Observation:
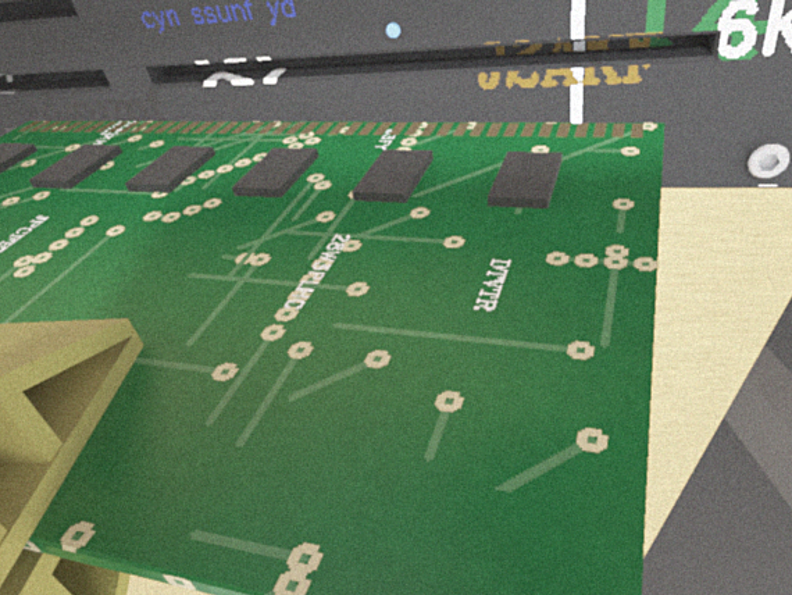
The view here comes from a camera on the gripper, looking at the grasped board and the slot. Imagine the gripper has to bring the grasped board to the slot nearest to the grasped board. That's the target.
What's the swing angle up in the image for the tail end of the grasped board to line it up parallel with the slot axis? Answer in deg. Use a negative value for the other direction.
0
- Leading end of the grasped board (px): [300, 127]
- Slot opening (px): [399, 63]
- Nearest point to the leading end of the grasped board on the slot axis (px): [349, 126]
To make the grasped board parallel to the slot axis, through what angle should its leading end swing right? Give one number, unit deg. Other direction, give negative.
-3
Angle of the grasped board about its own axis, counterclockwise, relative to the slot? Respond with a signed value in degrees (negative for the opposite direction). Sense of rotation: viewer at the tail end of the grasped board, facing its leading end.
-1
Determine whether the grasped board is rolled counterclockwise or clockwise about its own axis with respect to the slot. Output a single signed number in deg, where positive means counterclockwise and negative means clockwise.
-1
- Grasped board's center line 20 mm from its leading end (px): [221, 203]
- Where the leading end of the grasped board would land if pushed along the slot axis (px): [357, 64]
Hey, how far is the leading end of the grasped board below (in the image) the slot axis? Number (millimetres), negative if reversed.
0.7
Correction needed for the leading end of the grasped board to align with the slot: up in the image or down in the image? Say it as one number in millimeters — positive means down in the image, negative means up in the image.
-0.7
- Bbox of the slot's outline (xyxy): [148, 35, 709, 85]
